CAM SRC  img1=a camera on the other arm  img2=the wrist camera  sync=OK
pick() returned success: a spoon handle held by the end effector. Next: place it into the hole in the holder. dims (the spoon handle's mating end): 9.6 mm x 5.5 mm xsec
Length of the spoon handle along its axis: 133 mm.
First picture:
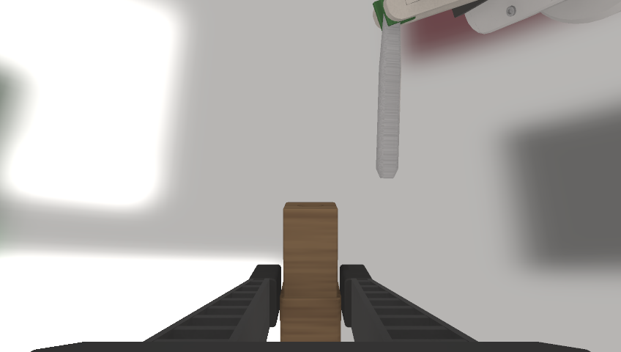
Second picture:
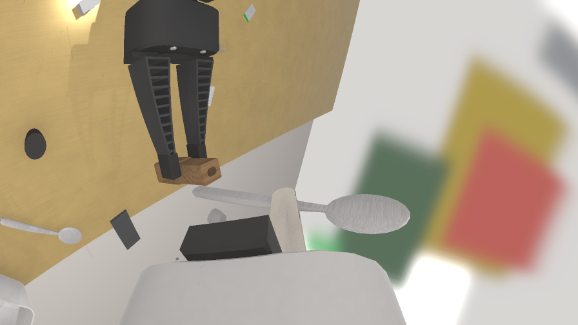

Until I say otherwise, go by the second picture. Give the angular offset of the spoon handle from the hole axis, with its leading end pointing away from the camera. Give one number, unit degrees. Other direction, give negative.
0.3
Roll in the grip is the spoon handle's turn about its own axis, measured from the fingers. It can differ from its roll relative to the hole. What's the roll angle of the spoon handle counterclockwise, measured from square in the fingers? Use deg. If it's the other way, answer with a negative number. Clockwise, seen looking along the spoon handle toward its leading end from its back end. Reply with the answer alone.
-1.2
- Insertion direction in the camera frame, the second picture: [-0.92, 0.00, 0.39]
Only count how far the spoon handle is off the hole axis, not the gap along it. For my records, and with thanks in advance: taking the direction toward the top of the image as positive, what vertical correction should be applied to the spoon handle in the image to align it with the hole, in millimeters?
+15.5 mm
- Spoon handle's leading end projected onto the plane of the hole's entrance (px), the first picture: [386, 204]
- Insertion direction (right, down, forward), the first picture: [0.00, 1.00, 0.08]
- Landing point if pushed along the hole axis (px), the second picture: [185, 189]
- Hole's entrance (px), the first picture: [310, 205]
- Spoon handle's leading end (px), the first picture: [386, 178]
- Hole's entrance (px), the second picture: [212, 171]
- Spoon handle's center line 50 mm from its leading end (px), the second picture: [254, 200]
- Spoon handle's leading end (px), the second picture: [195, 190]
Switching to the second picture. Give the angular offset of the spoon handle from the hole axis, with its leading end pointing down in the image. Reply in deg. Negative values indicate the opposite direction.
-2.1
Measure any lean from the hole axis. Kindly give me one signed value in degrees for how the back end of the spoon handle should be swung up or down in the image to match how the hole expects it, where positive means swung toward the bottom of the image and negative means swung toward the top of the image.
-2.1°
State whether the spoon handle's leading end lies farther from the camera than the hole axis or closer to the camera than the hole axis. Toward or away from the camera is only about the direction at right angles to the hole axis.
Closer
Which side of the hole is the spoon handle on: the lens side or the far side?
the lens side
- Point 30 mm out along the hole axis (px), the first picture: [310, 133]
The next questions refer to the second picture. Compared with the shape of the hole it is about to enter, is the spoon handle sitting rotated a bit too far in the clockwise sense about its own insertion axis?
No
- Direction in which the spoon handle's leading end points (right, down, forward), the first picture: [-0.02, 1.00, 0.05]
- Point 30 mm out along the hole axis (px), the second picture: [240, 172]
